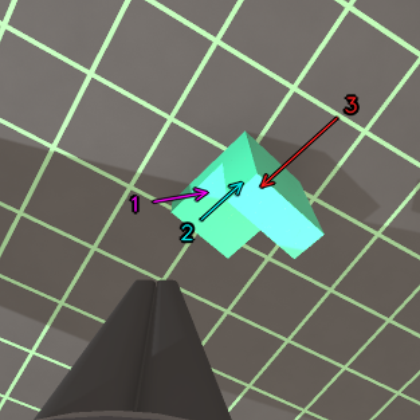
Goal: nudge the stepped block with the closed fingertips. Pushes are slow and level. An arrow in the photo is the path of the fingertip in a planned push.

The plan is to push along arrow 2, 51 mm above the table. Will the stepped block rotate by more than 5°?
Yes.
